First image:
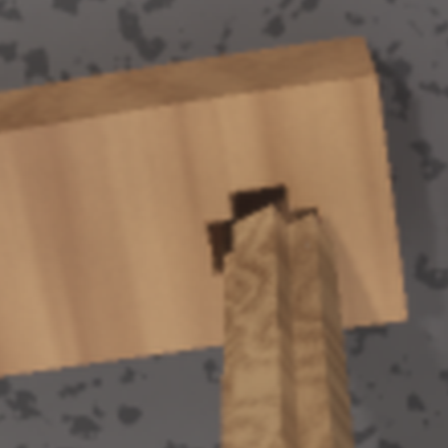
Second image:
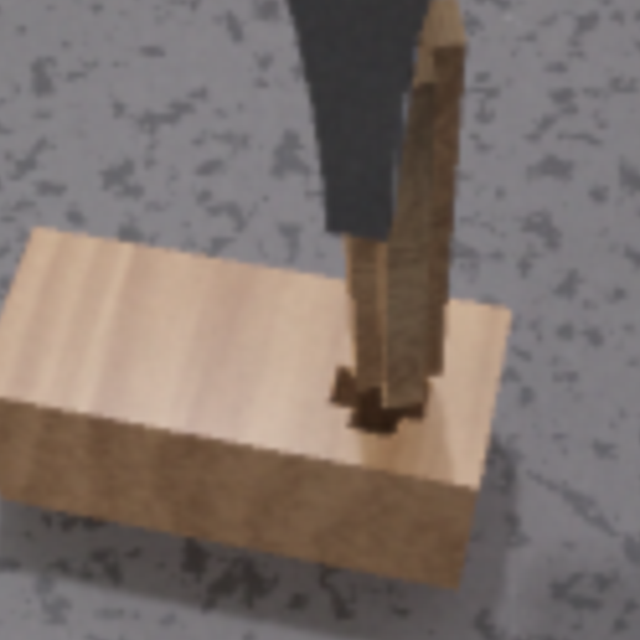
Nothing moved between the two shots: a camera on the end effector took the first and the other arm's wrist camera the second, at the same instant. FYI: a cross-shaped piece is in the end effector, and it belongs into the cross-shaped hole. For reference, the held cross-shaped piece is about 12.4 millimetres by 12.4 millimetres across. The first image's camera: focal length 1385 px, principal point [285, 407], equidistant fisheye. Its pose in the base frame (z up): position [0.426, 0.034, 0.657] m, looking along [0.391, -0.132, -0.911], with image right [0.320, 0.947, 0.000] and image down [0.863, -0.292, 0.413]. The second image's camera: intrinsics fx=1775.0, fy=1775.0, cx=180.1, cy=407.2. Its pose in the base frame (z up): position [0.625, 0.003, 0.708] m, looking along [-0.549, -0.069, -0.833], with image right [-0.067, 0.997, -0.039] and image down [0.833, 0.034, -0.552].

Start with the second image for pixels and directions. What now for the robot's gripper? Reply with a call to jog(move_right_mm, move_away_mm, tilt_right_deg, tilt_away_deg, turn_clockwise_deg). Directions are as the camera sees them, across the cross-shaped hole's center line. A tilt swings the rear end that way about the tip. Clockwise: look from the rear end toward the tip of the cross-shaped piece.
jog(-1.9, -0.5, 2, 15, 21)
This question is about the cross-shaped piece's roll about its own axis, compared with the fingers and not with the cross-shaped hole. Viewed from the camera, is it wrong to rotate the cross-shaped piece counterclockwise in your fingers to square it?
Yes
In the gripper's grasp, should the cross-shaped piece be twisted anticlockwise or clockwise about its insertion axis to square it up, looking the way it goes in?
Clockwise
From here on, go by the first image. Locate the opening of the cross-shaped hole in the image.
[266, 242]
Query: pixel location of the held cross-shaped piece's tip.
[279, 250]
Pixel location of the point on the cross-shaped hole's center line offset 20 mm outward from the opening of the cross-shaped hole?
[263, 295]
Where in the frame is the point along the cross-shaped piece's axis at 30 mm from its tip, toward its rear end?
[285, 405]
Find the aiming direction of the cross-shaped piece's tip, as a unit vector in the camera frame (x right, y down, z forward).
[-0.03, -0.64, 0.77]
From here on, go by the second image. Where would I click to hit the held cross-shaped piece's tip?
[396, 366]
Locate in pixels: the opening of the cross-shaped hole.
[380, 393]
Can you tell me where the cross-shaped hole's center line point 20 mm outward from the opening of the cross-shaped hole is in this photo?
[388, 312]
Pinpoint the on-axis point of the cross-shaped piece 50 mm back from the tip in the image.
[396, 221]
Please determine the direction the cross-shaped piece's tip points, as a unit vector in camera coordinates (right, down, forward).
[0.11, 0.32, 0.94]
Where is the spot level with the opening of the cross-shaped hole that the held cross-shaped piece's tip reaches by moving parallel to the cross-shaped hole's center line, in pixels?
[393, 391]
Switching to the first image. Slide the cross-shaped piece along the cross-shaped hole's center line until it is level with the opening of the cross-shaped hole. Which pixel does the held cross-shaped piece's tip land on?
[279, 234]
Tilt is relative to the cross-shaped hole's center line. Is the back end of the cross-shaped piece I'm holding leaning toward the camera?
No.
